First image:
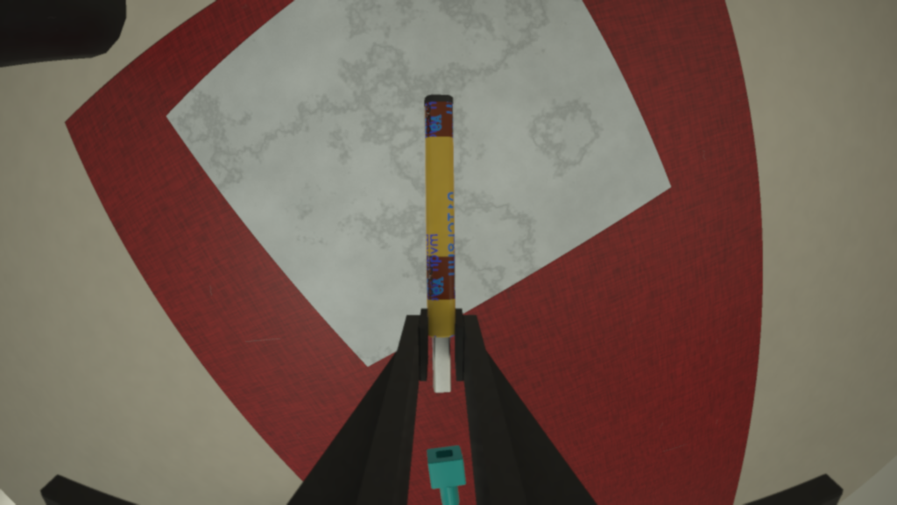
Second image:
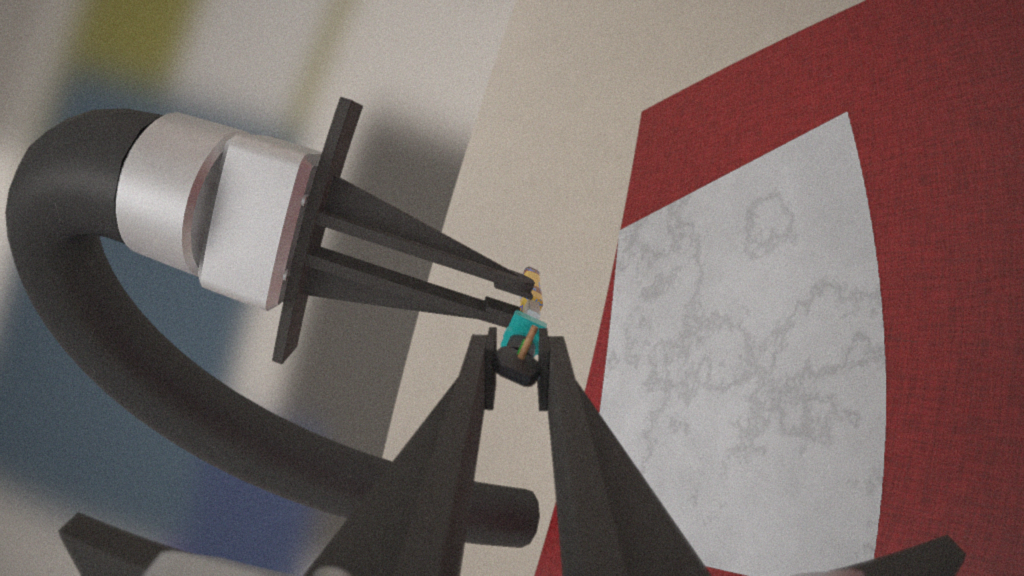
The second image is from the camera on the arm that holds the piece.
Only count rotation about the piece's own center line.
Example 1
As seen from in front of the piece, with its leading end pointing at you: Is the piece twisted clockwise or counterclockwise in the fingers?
counterclockwise

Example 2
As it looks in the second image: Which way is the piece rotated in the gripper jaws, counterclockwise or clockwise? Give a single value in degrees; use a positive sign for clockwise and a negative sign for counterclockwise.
23

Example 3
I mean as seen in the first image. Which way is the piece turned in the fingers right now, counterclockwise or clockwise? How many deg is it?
counterclockwise, 23°

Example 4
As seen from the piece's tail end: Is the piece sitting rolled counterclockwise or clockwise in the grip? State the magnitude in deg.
clockwise, 23°
